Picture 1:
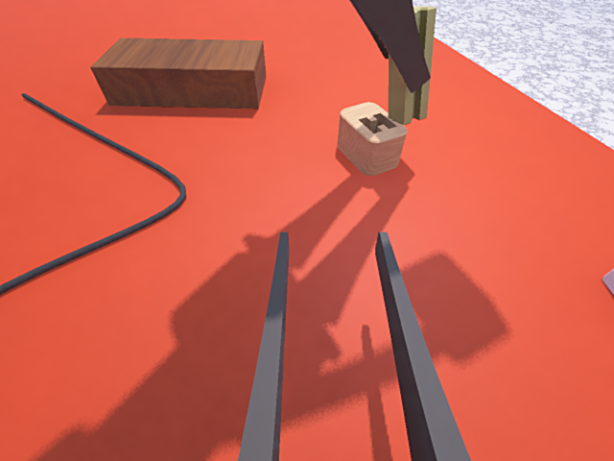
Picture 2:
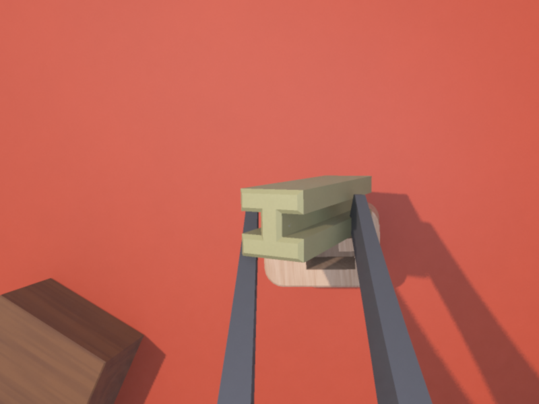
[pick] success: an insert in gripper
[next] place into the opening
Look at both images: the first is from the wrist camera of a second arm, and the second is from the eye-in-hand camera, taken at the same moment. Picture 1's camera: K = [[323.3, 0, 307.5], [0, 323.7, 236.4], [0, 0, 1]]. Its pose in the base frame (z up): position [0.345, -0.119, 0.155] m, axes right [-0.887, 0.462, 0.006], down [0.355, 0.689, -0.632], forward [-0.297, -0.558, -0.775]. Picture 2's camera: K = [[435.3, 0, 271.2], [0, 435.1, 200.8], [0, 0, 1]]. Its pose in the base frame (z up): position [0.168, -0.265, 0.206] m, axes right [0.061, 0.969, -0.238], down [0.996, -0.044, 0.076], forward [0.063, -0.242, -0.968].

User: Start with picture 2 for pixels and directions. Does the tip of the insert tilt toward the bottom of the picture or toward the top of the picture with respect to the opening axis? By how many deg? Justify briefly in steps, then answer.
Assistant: Tip at x=348, y=199
50 mm back along its center line: x=295, y=216
If it were straight, that would be at x=337, y=211
The difference has a component of 6.7 px toward the bottom of the picture
At about 3.3 px/mm, that's 6.7 / 3.3 = 2.0 mm
Its rear end leans asin(2.0 / 50) = 2° that way, so its tip points toward the top of the picture
So: 2 deg up
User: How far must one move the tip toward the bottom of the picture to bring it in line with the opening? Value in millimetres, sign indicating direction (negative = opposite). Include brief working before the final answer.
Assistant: Tip at x=348, y=199, opening at x=329, y=245
Gap along the axis ≈ 2.7 mm
Pushed straight in, it lands at x=349, y=199
Its miss has a component of 46.9 px toward the top of the picture
Scale that way ≈ 2.38 px/mm
Offset = 46.9 / 2.38 = 19.7 mm
So: 19.7
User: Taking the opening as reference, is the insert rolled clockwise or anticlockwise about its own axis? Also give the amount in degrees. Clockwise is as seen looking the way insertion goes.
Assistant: 3 deg clockwise
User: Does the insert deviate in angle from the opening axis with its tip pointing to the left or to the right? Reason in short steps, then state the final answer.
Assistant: Tip at x=348, y=199
50 mm back along its center line: x=295, y=216
If it were straight, that would be at x=337, y=211
The difference has a component of 42.5 px to the left
At about 3.31 px/mm, that's 42.5 / 3.31 = 12.8 mm
Its rear end leans asin(12.8 / 50) = 15° that way, so its tip points to the right
So: right
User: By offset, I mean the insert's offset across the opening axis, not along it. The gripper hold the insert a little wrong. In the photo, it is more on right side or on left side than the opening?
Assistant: Right side
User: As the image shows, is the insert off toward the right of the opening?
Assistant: Yes
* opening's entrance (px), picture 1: x=377, y=122
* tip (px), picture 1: x=406, y=119
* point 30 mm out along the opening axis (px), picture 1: x=385, y=81
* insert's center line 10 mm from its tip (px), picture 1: x=407, y=105
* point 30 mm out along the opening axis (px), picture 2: x=319, y=260
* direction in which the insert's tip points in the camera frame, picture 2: [0.48, -0.11, 0.87]
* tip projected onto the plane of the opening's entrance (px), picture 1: x=406, y=122
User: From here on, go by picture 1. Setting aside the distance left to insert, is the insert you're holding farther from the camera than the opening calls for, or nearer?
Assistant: Farther
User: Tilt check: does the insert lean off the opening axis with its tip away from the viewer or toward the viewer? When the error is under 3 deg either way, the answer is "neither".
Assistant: toward
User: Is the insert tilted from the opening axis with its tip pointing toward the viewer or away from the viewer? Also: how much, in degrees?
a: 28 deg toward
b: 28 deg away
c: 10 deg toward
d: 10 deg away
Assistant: c
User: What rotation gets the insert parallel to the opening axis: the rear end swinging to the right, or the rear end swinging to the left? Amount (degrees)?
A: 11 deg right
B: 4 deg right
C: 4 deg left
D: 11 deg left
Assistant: A
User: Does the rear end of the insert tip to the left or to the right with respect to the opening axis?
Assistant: left
